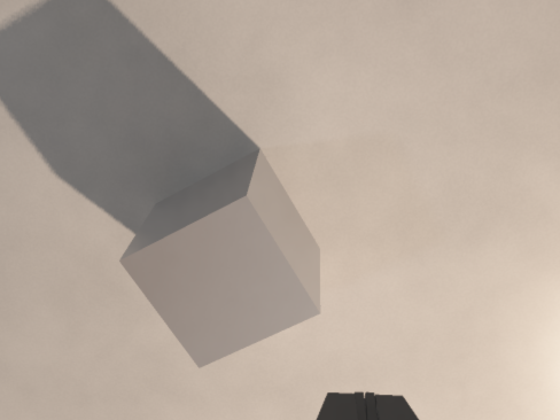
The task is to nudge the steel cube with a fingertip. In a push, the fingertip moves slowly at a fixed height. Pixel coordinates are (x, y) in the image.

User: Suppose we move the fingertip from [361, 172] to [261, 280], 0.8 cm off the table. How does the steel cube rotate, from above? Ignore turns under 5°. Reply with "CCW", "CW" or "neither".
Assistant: CW
